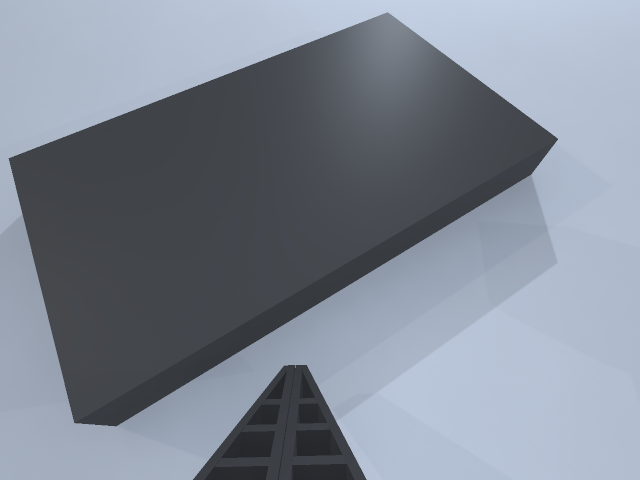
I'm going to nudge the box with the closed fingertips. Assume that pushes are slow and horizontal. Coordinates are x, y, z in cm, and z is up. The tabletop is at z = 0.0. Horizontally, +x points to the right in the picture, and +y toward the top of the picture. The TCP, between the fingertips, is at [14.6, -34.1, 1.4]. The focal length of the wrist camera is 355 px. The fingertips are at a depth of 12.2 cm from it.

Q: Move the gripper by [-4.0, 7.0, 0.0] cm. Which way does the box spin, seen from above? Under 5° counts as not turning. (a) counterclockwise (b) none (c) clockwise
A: c
